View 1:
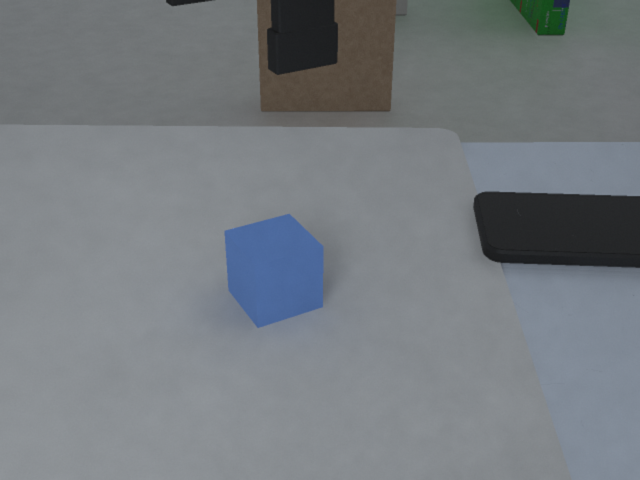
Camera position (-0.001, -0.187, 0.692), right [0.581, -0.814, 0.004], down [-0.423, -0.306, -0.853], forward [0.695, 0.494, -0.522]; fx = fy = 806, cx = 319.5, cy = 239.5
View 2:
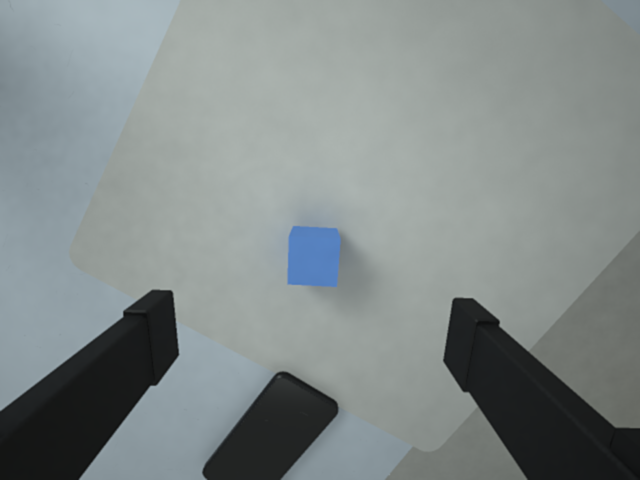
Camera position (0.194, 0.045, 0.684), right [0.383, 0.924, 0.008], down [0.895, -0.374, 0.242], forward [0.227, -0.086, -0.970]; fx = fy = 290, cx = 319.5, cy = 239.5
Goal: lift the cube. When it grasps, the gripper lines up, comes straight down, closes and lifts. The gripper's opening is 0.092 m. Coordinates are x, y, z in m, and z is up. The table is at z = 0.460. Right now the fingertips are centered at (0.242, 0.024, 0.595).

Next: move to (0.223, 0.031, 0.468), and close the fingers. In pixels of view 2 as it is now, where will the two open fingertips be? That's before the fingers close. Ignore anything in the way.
(252, 210) and (375, 214)

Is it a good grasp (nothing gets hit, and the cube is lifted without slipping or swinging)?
No.

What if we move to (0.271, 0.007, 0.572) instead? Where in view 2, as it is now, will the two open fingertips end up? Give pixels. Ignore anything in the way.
(201, 361) and (407, 366)

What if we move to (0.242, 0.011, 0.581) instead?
(166, 315) and (400, 321)

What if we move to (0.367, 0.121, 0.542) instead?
(471, 394) and (626, 398)

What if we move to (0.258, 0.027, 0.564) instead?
(232, 314) and (433, 319)
